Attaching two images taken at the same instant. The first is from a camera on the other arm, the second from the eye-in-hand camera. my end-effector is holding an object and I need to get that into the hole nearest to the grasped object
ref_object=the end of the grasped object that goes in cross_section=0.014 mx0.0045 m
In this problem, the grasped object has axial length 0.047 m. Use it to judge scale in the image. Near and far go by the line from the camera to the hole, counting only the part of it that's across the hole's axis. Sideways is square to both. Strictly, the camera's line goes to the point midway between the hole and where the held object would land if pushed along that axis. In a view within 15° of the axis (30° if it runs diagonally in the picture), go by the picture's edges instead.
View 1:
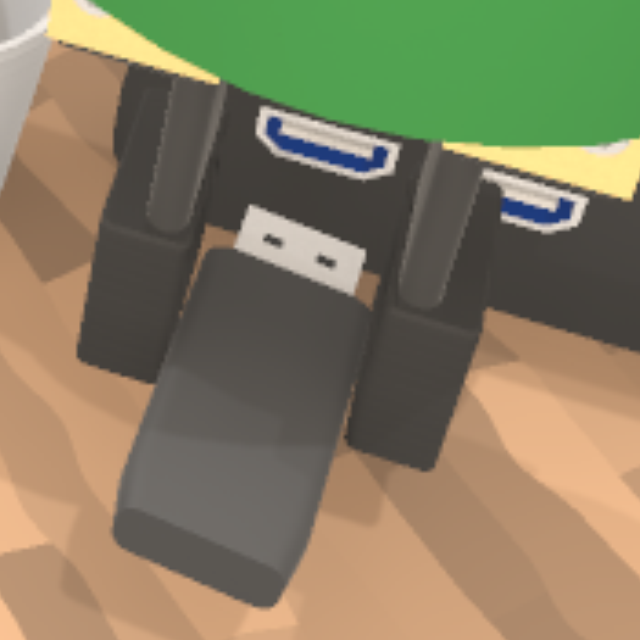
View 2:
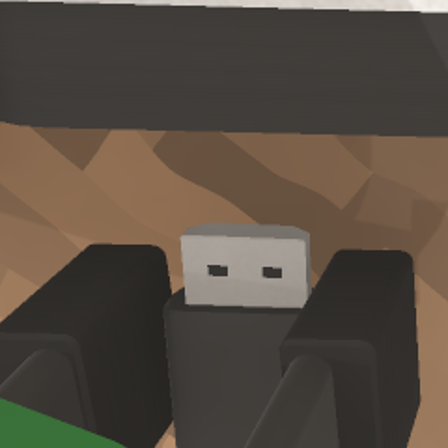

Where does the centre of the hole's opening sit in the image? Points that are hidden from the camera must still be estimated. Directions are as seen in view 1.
(324, 146)
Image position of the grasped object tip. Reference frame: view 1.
(303, 238)
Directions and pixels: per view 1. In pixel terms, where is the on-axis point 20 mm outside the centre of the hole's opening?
(295, 264)
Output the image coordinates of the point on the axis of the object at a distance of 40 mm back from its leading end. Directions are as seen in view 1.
(215, 503)
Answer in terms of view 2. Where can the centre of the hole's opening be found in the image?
(230, 99)
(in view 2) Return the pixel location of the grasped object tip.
(247, 230)
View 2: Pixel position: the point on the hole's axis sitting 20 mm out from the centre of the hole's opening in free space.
(250, 262)
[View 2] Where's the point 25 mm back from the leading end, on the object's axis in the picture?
(258, 412)
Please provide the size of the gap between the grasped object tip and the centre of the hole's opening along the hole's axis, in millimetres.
15.9 mm
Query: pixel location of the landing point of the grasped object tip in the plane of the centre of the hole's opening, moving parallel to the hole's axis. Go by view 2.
(231, 100)
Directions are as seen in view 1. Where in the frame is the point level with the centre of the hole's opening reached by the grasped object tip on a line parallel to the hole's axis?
(326, 146)
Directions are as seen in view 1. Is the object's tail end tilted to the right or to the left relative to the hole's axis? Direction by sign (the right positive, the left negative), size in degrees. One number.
-3
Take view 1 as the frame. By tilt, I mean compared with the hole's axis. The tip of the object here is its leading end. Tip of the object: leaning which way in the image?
Right
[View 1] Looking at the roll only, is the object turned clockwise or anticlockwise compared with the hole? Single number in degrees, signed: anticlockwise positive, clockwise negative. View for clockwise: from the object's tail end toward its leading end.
-4
